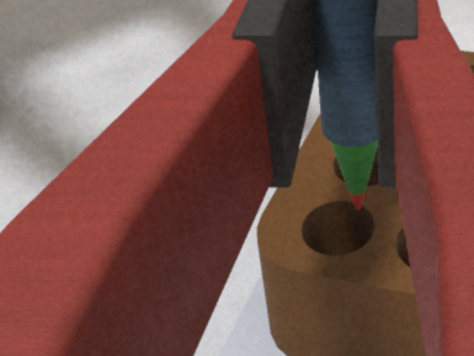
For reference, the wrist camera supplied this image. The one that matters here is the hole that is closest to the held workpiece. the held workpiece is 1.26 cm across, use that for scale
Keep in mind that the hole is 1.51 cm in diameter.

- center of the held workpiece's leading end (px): (358, 207)
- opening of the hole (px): (338, 226)
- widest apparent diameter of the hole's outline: 74 px
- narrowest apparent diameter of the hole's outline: 54 px
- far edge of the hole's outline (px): (337, 201)
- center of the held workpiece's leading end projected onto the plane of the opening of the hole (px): (358, 213)

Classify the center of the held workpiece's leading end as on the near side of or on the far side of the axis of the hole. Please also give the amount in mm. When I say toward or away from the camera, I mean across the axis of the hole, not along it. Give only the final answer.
far side, 3.2 mm

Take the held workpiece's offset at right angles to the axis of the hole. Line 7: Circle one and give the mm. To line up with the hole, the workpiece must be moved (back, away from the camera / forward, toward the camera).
Forward, toward the camera, 3.2 mm

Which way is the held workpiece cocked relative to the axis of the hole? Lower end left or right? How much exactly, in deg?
0°
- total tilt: 0°
